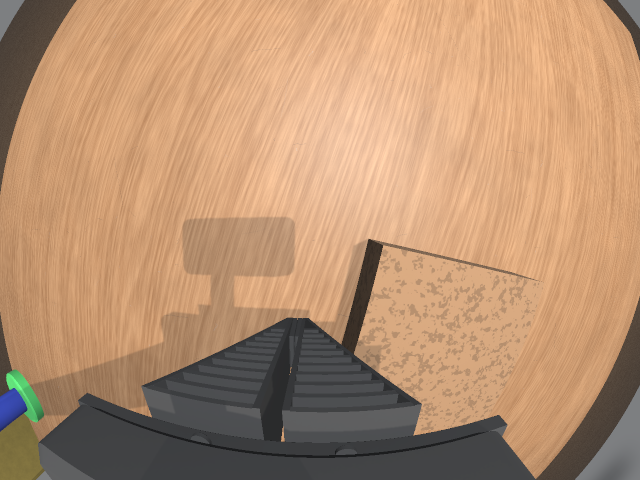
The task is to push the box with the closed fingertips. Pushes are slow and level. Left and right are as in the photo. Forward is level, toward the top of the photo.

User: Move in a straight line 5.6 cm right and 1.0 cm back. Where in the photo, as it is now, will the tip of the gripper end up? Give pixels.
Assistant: (394, 344)

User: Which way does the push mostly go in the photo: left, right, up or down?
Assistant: right

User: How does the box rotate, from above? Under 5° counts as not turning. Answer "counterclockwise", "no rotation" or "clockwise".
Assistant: no rotation

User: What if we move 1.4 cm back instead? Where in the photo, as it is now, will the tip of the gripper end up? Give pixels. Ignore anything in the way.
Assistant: (298, 353)
